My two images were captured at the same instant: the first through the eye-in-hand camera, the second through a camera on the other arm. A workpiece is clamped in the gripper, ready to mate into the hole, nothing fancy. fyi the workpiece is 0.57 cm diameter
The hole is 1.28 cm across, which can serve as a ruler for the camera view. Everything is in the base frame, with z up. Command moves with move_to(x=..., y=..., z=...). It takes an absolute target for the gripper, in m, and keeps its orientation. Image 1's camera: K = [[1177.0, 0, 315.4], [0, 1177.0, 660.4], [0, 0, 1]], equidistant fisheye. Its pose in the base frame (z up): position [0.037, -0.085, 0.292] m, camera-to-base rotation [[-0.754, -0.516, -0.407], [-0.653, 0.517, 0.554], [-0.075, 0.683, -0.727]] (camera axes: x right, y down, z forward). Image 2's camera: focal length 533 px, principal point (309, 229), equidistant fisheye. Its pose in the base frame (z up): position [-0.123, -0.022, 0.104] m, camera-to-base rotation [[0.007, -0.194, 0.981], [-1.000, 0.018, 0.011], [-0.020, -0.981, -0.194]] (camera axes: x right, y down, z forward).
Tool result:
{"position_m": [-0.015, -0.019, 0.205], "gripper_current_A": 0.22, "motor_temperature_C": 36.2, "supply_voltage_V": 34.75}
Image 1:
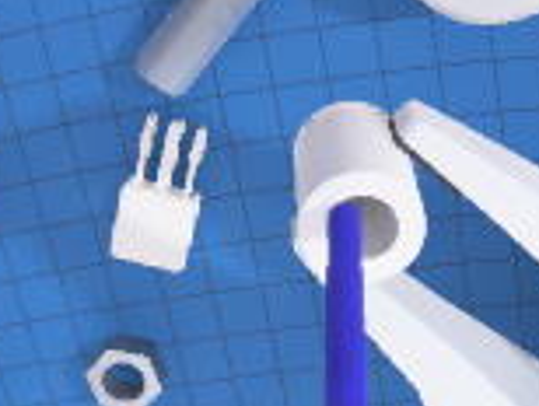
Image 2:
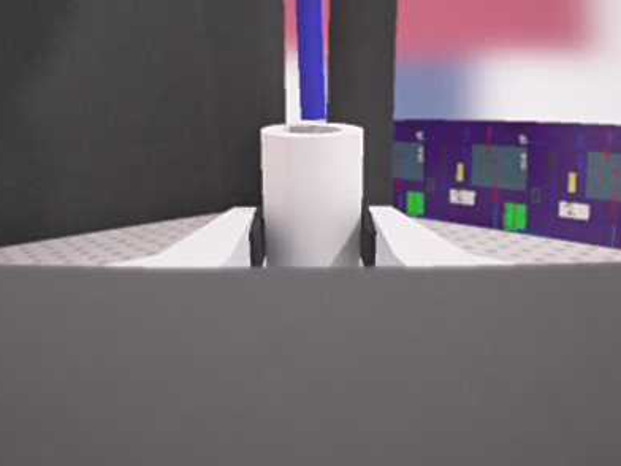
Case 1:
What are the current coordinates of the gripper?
[-0.015, -0.019, 0.205]
